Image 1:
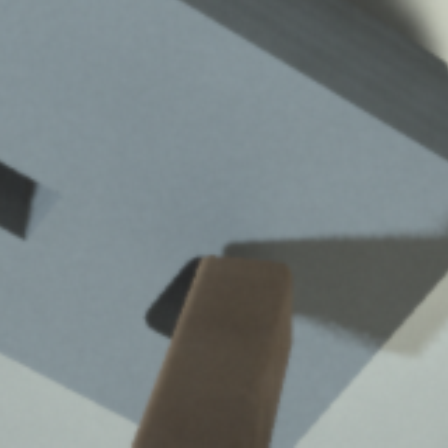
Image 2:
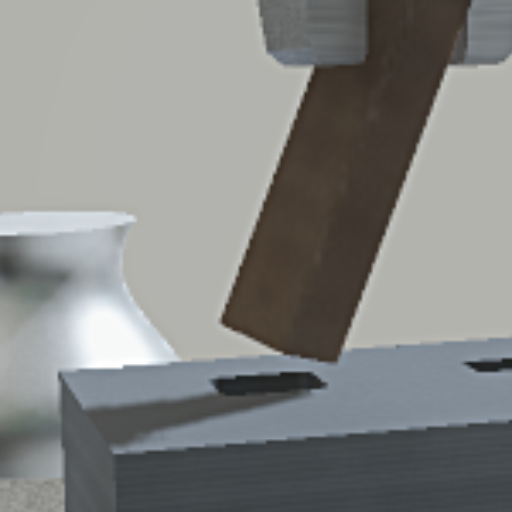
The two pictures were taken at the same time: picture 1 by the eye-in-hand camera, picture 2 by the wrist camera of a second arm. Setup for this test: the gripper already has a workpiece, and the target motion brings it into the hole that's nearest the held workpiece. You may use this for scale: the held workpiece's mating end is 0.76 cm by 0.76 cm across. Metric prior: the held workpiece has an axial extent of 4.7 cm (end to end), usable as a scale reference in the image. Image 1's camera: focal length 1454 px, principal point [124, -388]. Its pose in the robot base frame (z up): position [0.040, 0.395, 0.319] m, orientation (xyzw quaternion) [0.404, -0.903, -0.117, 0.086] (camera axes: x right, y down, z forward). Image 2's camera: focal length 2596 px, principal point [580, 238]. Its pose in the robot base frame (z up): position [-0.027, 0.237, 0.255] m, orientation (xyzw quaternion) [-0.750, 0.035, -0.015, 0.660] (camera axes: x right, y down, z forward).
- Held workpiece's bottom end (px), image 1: [245, 304]
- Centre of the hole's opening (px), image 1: [208, 308]
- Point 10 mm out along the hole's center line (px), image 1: [222, 402]
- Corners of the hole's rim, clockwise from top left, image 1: [197, 250], [278, 295], [218, 365], [137, 321]
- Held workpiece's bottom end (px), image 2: [278, 343]
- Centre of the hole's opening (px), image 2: [267, 383]
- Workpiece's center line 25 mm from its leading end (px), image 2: [387, 48]
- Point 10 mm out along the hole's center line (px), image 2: [263, 261]
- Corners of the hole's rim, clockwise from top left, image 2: [205, 378], [309, 370], [331, 388], [223, 396]
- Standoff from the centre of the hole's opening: 4 mm
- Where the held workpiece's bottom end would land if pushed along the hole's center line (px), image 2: [280, 393]
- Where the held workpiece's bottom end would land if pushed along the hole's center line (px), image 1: [239, 269]

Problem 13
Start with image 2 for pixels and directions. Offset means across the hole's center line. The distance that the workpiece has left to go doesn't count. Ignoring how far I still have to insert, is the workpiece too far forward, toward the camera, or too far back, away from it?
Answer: It's too far forward.

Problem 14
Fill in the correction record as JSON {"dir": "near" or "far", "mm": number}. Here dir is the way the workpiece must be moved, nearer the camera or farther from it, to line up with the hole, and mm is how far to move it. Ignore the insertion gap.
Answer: {"dir": "far", "mm": 5}

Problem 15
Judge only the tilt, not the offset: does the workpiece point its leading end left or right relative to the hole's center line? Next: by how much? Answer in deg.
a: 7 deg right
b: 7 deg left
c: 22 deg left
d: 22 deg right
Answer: c

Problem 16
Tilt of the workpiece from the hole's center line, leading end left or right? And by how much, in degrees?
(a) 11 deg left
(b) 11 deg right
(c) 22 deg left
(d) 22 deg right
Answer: c

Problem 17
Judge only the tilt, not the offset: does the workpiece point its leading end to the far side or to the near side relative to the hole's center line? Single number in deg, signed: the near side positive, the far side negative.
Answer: 1
